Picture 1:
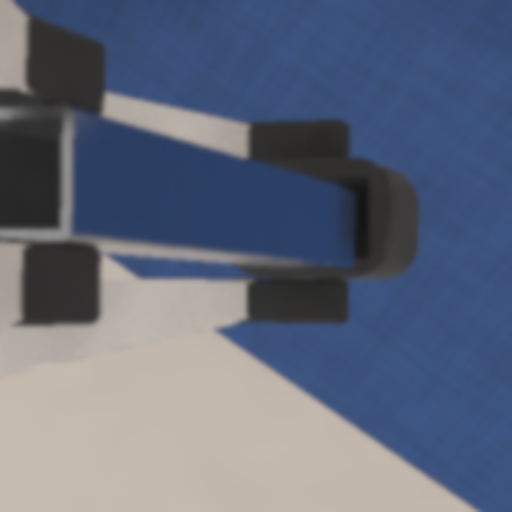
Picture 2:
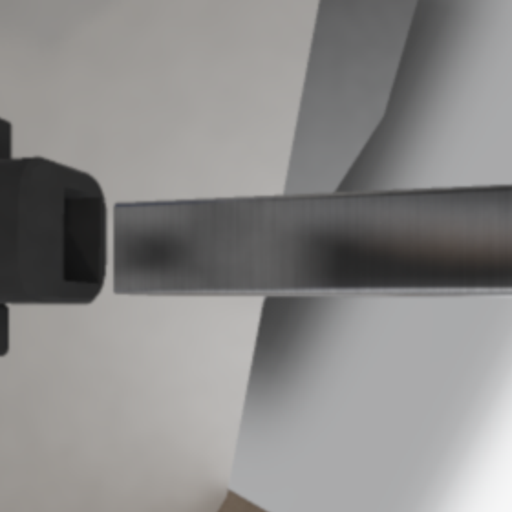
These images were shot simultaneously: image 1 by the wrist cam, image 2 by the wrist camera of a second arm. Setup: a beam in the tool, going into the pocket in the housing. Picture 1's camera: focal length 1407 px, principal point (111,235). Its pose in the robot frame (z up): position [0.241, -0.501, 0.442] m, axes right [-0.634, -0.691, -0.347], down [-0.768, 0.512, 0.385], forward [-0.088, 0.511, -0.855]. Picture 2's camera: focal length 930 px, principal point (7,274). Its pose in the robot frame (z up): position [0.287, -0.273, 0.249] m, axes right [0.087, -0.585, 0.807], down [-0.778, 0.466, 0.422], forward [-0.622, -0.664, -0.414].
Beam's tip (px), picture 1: (316,228)
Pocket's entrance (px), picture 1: (329,217)
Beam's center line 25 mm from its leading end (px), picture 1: (276,221)
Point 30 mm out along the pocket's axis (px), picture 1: (283,208)
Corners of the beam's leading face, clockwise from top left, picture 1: (279,189), (355,188), (354,268), (278,267)
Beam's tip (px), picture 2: (129,250)
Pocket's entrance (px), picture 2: (82,237)
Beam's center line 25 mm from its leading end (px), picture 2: (280,247)
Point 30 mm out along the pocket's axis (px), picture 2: (255,232)
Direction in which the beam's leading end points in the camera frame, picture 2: [-0.88, 0.01, 0.48]
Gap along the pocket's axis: 8.8 mm
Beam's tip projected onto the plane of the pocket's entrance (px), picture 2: (82,251)
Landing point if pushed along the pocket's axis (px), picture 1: (328,230)

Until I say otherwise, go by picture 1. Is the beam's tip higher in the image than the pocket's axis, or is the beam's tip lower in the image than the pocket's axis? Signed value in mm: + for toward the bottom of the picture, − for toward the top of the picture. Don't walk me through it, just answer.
2.5

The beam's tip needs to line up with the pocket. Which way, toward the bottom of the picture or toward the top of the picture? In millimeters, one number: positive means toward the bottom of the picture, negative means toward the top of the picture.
-2.5
